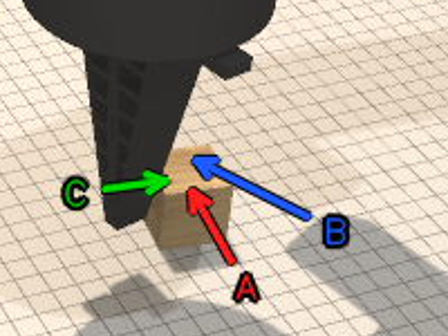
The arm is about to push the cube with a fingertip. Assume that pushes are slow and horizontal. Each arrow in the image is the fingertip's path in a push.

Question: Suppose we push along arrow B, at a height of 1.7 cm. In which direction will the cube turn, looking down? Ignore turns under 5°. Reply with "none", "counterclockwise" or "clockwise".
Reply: counterclockwise
